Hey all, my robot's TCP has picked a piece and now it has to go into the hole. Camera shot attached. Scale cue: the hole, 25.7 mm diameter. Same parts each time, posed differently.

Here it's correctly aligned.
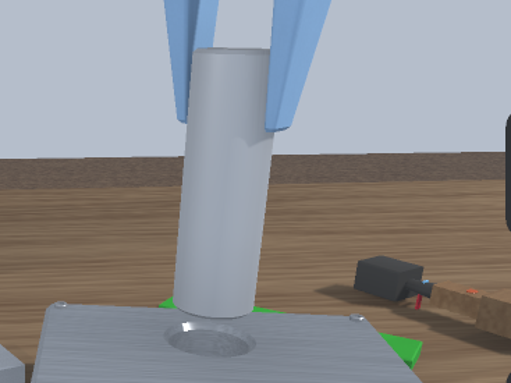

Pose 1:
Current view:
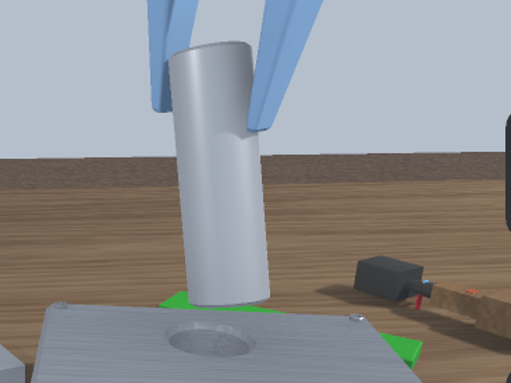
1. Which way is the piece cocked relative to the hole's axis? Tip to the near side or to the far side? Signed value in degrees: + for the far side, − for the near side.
-11

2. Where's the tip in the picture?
(229, 302)

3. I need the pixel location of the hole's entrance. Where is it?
(209, 338)

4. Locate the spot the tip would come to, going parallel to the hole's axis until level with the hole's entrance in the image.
(225, 339)

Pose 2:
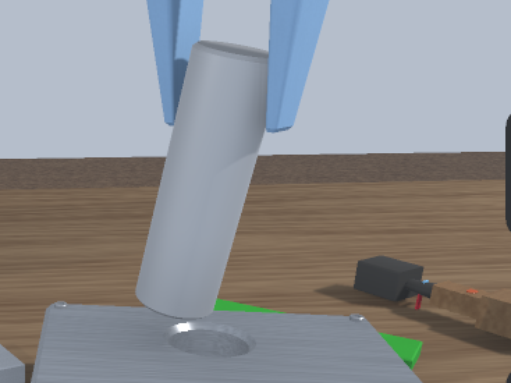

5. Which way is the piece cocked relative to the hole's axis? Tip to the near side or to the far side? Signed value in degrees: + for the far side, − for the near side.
5

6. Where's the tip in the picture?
(173, 302)

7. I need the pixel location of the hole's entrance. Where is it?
(209, 338)

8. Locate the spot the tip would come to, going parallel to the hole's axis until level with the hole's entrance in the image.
(170, 338)

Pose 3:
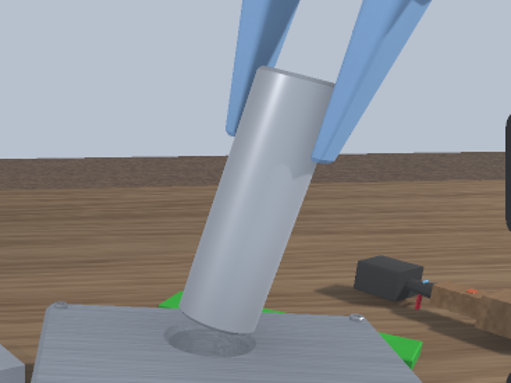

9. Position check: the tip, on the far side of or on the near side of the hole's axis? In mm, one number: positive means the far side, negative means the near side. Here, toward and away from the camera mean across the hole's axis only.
2.7

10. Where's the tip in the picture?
(215, 319)

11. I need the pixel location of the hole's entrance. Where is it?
(209, 338)

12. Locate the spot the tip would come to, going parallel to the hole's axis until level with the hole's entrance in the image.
(213, 336)

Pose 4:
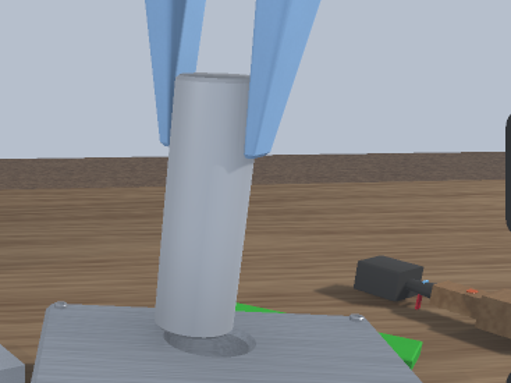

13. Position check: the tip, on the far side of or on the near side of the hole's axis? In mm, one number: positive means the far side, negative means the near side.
1.3

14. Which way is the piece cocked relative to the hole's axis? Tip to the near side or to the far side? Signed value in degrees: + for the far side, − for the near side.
0

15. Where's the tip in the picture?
(192, 325)

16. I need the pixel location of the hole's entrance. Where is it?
(209, 338)

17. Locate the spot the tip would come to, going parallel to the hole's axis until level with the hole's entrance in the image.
(191, 335)

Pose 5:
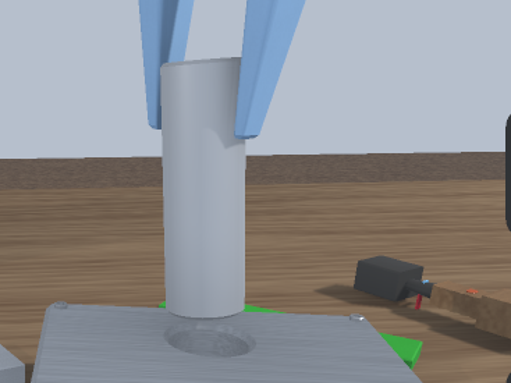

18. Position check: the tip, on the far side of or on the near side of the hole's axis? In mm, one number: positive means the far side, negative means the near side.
5.3

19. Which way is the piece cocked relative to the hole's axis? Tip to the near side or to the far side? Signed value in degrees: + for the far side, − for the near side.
-3

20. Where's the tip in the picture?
(204, 310)

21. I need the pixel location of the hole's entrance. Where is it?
(209, 338)

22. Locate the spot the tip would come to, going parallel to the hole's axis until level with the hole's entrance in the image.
(202, 332)

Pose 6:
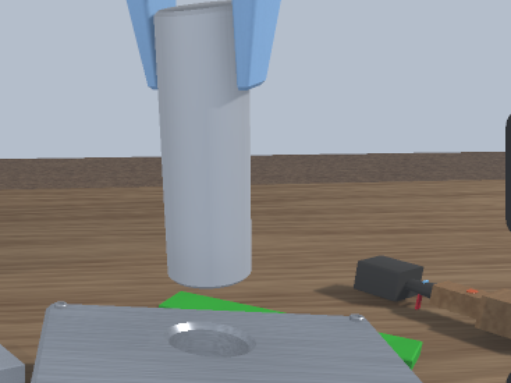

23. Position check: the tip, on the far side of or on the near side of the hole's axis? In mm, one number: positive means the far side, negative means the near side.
-3.8

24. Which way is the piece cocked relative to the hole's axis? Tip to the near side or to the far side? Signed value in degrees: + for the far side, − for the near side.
6

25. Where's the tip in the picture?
(209, 274)

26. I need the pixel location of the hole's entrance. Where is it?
(209, 338)

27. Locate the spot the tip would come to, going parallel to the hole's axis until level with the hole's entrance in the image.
(202, 342)

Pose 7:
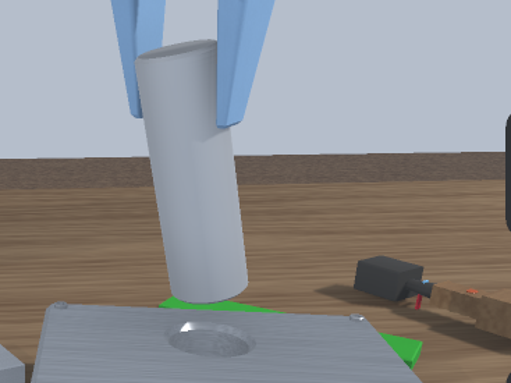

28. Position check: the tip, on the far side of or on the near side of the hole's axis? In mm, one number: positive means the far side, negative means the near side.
12.4

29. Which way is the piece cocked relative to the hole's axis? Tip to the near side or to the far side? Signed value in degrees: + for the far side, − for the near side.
7

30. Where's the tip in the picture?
(209, 288)

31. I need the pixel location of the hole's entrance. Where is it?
(209, 338)

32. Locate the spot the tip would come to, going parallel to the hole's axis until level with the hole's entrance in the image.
(206, 324)
